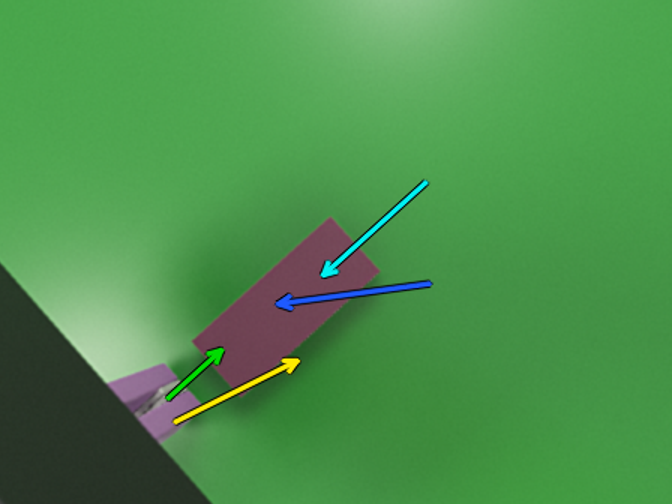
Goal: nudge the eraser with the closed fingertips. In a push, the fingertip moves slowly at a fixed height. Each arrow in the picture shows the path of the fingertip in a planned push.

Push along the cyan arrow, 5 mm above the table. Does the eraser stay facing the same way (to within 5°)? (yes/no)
yes
